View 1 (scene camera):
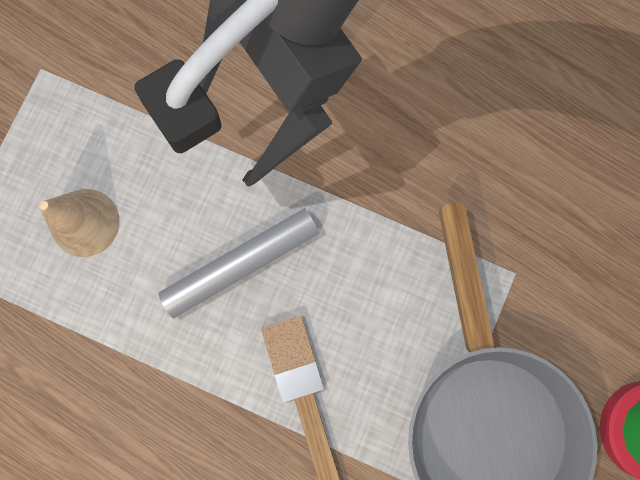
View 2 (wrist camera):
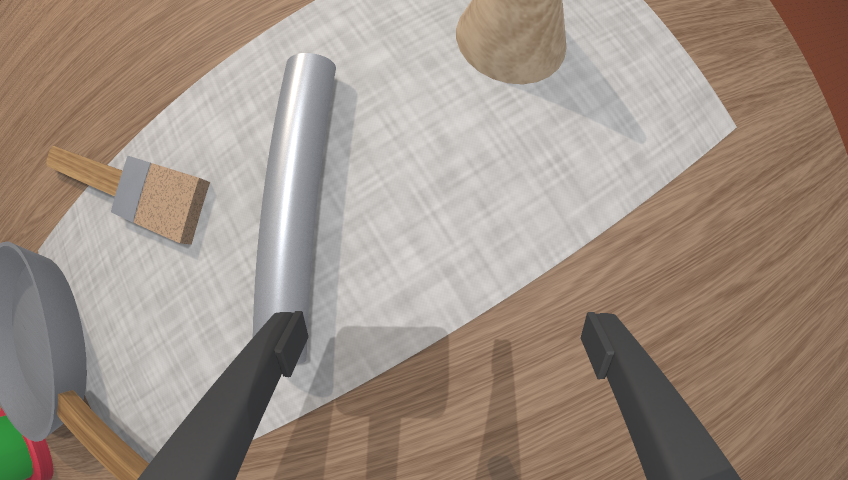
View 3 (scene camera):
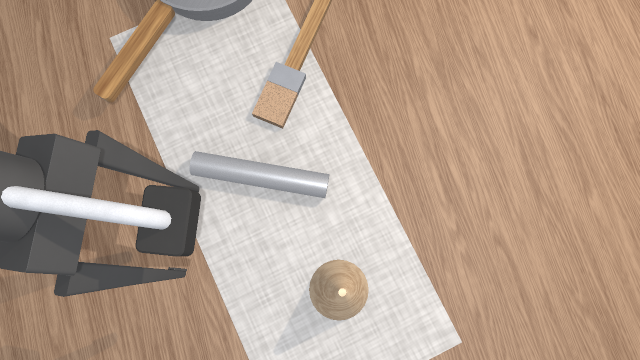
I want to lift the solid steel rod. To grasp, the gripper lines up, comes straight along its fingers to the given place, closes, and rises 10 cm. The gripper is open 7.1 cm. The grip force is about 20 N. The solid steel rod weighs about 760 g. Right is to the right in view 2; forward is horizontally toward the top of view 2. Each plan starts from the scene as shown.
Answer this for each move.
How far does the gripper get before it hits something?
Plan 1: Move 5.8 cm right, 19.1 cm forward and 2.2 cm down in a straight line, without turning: All the way
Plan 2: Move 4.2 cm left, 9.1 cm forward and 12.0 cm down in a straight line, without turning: About 9.7 cm
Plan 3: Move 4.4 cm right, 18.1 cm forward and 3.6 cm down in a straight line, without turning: All the way
